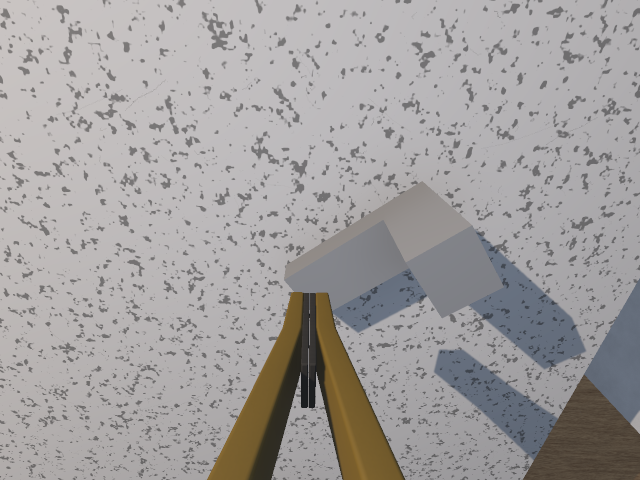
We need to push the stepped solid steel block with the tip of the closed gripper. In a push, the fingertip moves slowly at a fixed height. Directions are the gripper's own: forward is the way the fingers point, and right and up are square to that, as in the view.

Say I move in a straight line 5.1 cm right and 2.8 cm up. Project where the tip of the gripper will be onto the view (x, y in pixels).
[428, 260]

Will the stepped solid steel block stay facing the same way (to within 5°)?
No.
